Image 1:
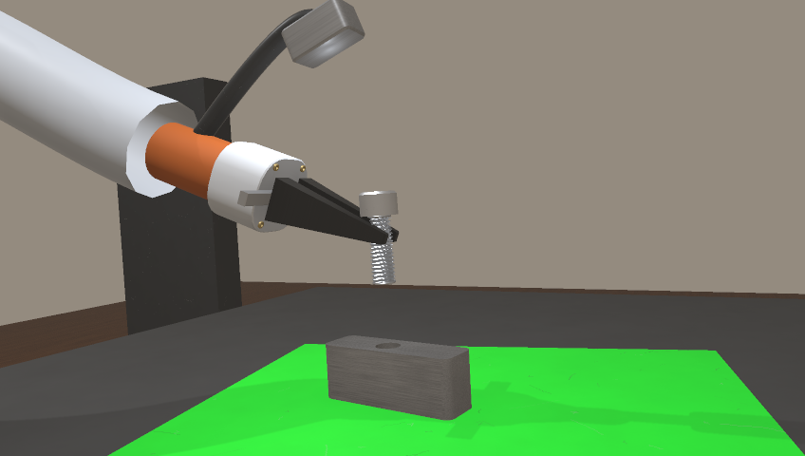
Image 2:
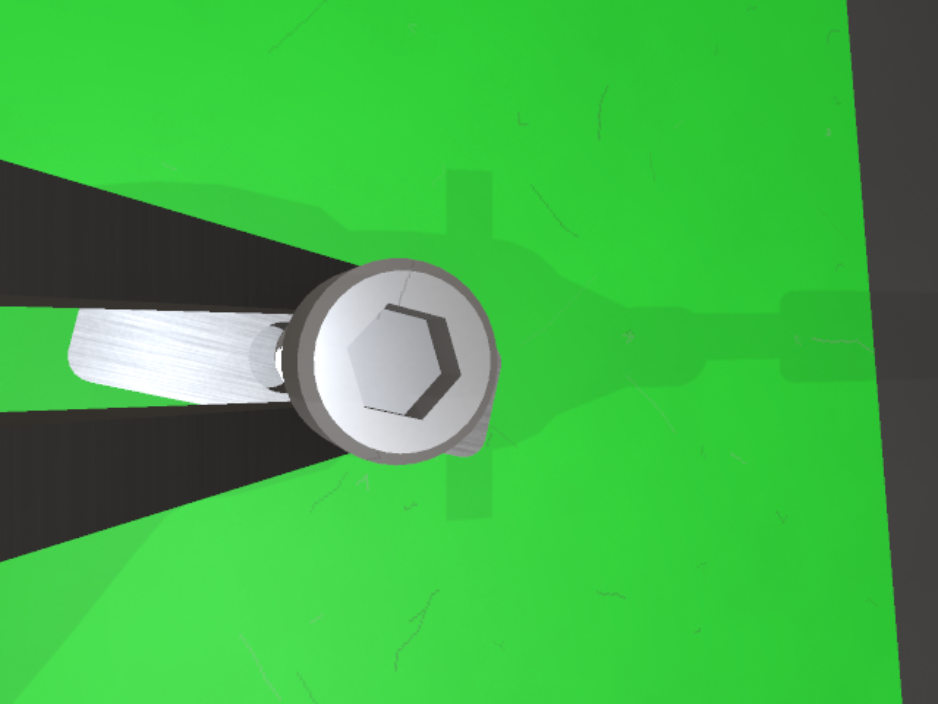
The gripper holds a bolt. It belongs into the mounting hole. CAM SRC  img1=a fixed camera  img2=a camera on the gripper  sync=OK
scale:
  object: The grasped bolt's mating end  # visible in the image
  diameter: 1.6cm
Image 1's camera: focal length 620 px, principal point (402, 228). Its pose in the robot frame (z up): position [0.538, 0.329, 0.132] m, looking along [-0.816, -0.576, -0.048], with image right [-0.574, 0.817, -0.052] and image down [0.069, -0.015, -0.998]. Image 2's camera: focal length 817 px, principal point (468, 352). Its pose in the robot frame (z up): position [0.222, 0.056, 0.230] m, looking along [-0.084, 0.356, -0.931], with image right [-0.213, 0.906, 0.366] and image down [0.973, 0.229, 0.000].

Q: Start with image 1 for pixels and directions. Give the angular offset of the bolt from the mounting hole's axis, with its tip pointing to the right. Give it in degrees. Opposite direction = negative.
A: 1
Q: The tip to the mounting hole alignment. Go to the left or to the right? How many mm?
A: 0 mm
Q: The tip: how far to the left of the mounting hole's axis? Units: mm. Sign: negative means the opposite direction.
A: 0
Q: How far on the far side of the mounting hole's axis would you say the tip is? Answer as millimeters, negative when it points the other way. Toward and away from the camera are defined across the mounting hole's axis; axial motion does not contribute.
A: 1
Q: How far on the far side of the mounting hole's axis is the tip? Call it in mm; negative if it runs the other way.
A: 1
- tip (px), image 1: (384, 283)
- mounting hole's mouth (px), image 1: (387, 345)
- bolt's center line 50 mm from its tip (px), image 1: (378, 206)
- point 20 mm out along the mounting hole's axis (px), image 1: (386, 315)
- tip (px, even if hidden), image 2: (316, 355)
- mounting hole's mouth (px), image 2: (285, 357)
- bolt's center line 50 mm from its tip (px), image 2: (384, 360)
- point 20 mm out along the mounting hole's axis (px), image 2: (300, 358)
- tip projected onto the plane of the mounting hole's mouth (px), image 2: (282, 354)
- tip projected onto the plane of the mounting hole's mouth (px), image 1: (387, 345)
